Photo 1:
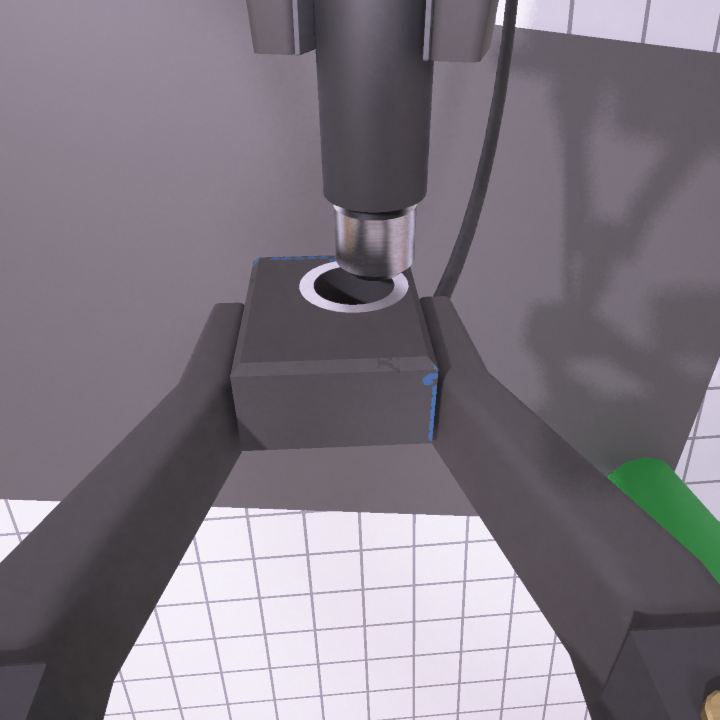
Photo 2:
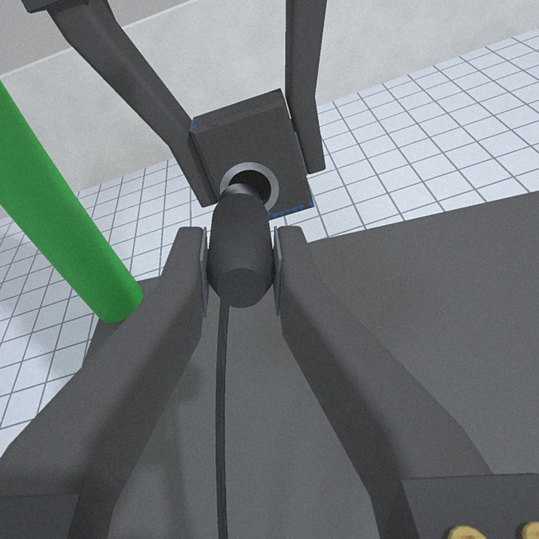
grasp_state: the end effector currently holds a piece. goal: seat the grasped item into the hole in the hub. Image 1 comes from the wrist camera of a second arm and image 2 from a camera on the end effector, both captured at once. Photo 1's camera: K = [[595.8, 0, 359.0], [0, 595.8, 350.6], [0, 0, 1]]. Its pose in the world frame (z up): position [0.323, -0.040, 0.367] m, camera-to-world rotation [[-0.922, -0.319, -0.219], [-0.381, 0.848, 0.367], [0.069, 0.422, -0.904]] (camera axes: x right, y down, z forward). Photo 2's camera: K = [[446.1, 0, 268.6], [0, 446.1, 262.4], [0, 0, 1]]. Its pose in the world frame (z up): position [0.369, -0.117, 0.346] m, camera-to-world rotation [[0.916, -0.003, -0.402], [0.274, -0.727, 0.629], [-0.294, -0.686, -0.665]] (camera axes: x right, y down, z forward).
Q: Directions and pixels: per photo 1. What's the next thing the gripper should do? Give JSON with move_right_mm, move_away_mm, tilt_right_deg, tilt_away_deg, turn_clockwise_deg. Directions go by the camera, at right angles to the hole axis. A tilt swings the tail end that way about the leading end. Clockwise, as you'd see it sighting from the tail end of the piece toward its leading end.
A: {"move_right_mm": -3.7, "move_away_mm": -1.8, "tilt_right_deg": 1, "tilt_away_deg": 2, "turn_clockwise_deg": 0}
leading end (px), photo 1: (374, 267)
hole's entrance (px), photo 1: (353, 284)
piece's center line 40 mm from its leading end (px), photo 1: (374, 5)
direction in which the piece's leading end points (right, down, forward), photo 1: [0.02, 0.80, 0.60]
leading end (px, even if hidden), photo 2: (240, 201)
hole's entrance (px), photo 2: (249, 190)
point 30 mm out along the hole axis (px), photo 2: (252, 235)
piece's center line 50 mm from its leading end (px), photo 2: (241, 286)
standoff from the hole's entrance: 2.4 mm
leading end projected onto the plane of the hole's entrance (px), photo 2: (240, 198)
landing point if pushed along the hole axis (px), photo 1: (374, 279)
